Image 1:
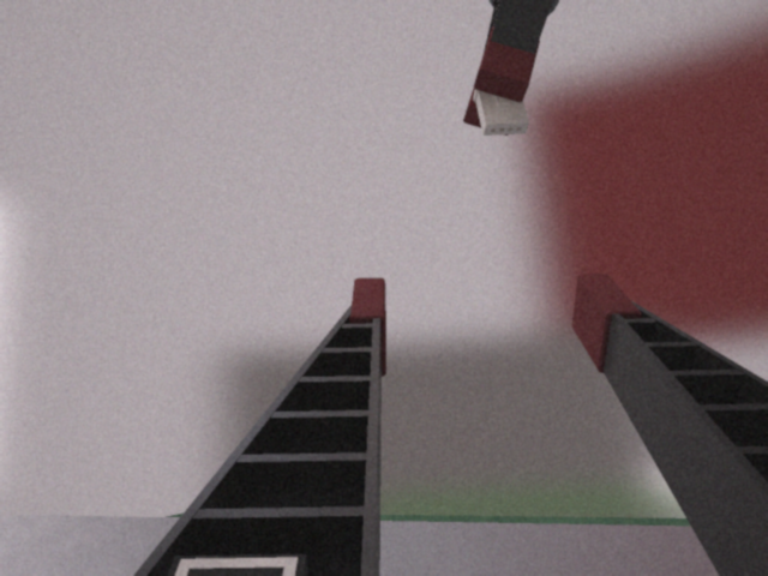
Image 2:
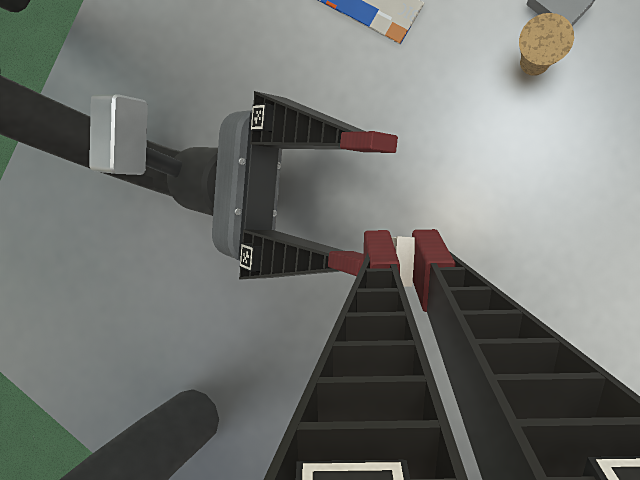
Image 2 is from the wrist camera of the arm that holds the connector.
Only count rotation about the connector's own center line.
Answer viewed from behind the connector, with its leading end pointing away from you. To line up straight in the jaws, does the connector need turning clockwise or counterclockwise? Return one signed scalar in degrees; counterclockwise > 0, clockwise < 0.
4
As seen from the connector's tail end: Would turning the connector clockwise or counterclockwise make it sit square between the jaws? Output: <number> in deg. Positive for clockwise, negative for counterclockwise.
-4
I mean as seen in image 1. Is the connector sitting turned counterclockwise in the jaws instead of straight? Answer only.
Yes
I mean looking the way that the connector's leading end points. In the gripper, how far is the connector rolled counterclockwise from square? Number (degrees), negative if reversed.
-4
